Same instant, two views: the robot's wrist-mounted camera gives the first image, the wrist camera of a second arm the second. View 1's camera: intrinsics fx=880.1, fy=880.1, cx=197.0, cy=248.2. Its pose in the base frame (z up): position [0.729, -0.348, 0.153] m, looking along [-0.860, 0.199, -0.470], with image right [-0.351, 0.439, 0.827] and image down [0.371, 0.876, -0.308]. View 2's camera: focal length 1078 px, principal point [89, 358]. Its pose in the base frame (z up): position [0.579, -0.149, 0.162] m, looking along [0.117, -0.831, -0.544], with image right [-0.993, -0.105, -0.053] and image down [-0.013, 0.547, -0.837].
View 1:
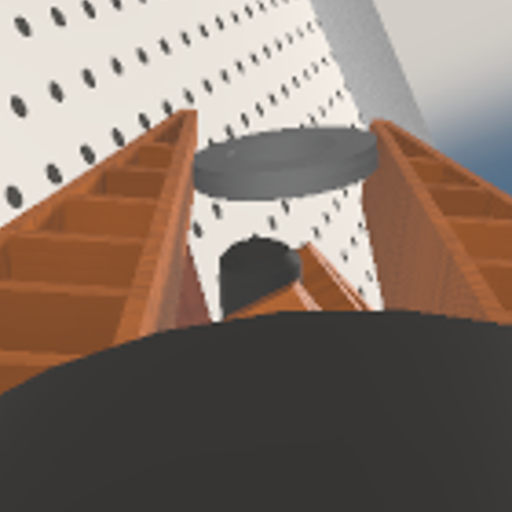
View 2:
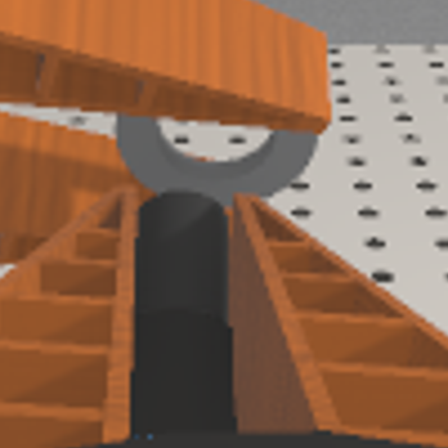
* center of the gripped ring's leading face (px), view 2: [215, 136]
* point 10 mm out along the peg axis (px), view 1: [258, 198]
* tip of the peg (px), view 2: [181, 211]
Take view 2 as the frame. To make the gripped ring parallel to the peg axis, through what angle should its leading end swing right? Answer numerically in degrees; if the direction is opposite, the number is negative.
2
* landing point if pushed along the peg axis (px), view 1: [285, 240]
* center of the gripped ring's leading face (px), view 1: [285, 174]
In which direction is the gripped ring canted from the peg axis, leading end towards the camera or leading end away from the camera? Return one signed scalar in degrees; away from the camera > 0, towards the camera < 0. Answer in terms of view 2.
-6
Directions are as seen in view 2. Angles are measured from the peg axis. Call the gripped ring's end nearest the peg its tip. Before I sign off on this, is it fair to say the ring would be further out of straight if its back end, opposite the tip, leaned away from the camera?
Yes
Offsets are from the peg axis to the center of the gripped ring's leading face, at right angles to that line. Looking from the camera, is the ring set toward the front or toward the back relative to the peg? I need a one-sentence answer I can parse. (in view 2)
It is set toward the front.
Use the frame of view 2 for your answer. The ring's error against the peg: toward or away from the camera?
Toward
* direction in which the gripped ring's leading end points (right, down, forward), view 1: [0.14, 0.94, 0.32]
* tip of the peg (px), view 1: [259, 249]
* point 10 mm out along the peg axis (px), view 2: [183, 165]
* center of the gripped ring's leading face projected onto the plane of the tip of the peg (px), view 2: [214, 197]
